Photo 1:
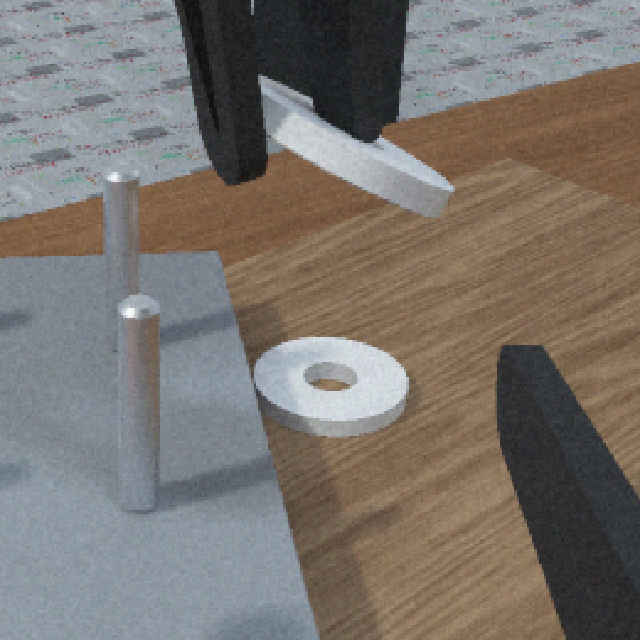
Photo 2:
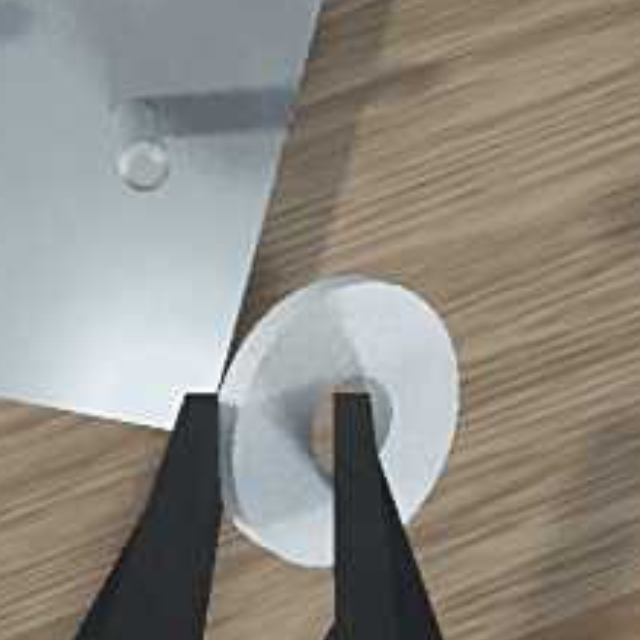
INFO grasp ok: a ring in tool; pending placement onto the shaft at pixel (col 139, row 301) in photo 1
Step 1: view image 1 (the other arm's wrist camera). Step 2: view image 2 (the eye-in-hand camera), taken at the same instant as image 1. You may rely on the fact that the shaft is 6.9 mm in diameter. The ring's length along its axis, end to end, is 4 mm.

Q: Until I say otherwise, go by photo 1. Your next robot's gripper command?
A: Swing the ring's tail end 26° left and 13° to the near side, pivoting on its leading end. Move the ring 27.7 mm left and 14.4 mm to the far side. Then guide it straight on.
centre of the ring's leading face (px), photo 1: (330, 156)
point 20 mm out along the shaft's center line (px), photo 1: (139, 187)
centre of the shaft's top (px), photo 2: (145, 168)
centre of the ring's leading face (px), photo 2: (329, 415)
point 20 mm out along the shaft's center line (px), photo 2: (152, 202)
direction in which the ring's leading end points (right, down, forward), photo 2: [-0.63, -0.21, 0.75]
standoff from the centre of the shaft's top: 32.2 mm
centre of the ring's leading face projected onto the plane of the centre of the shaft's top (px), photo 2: (290, 331)
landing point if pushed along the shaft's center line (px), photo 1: (316, 354)
